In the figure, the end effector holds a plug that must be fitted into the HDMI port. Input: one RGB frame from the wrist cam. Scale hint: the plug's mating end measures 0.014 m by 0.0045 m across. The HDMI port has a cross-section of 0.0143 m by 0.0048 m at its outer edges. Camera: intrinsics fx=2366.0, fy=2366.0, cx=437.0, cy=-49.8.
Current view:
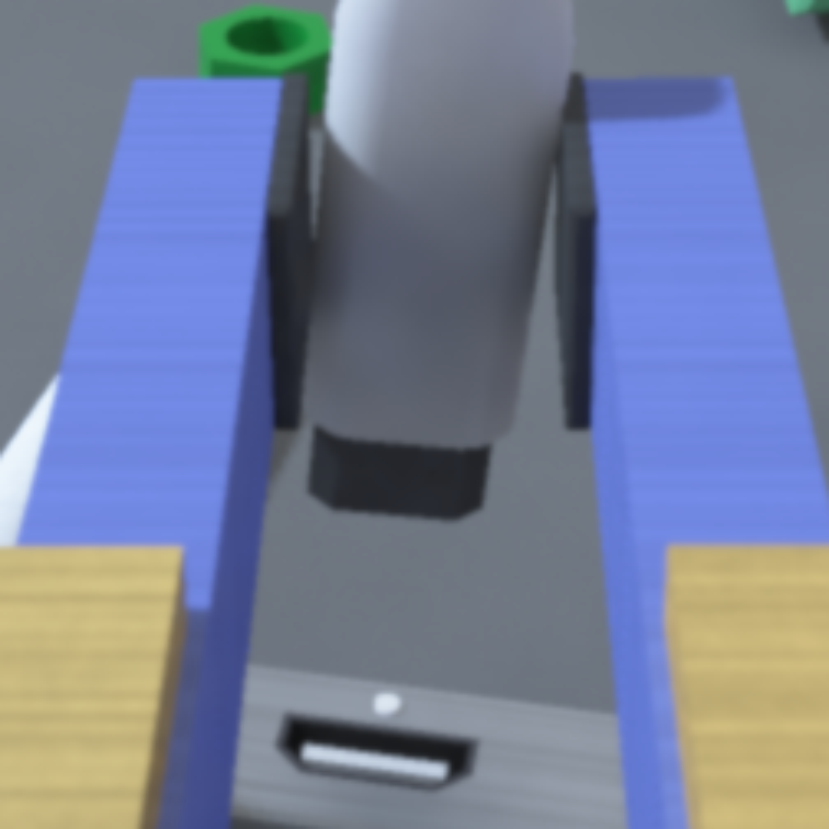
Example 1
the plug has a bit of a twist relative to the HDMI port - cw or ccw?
ccw
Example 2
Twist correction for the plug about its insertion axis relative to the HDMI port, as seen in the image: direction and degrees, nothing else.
clockwise 9°
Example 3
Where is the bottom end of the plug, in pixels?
[394, 499]
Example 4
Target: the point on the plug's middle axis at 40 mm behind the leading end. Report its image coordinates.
[450, 60]
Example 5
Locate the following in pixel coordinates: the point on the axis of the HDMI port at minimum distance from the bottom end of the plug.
[377, 596]
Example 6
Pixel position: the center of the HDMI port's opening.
[374, 753]
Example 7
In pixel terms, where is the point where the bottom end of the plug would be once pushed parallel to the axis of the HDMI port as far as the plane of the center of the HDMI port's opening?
[391, 651]
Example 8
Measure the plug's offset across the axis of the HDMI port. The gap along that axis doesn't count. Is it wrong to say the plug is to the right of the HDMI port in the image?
No
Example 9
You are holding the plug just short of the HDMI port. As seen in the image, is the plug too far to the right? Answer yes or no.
Yes
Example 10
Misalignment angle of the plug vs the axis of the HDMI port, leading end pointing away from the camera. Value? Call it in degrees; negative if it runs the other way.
1
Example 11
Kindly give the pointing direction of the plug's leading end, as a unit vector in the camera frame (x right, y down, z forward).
[-0.11, 0.89, 0.44]
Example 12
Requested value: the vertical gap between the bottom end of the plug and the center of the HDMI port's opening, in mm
15 mm
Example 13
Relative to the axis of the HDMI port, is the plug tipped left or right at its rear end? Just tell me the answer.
right
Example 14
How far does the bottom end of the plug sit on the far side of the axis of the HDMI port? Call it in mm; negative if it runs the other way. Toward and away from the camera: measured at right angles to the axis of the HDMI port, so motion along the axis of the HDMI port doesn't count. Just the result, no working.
11
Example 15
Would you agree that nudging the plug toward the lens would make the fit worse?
No
